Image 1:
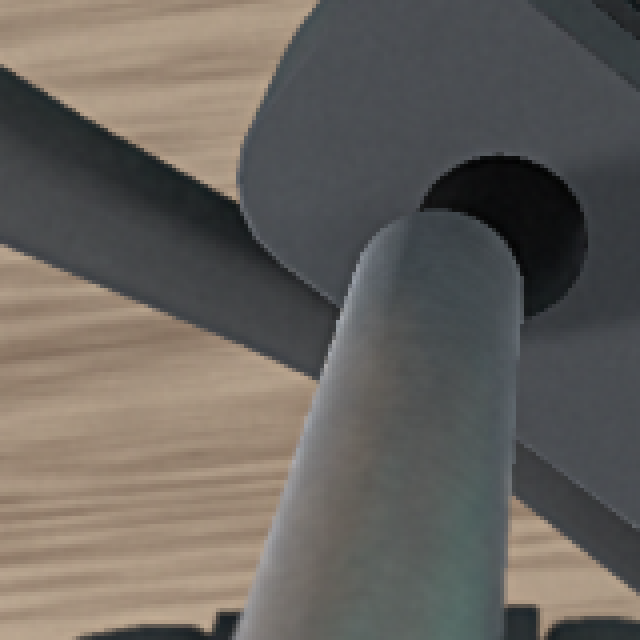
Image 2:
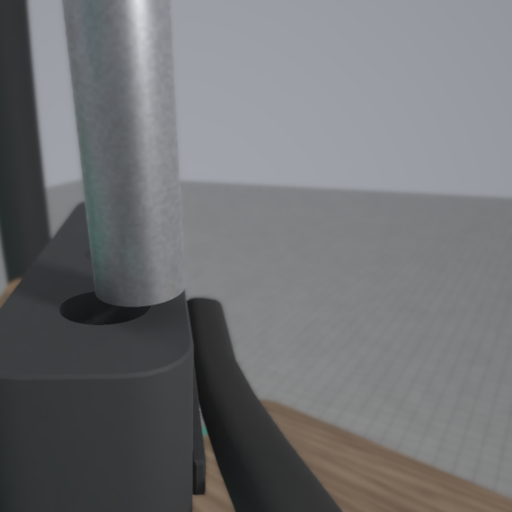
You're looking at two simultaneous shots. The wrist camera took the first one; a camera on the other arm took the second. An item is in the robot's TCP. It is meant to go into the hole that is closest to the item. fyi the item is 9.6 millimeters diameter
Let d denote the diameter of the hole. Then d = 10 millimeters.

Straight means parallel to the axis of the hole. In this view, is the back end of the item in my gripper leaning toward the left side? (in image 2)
Yes

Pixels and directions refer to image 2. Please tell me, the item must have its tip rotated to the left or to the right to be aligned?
To the left.

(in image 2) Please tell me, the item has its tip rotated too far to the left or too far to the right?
Too far to the right.

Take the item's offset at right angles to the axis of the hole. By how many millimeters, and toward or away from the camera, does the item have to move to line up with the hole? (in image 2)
1.6 mm away from the camera.

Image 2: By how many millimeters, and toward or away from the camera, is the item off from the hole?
1.6 mm toward the camera.

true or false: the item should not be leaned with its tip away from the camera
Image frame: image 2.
true

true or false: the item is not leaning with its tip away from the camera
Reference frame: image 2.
false

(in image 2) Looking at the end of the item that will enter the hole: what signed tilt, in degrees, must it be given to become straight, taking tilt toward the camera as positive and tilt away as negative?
2°

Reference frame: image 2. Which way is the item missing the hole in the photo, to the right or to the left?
It's missing it to the right.

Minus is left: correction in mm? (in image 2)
-3.9 mm

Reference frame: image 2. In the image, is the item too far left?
No
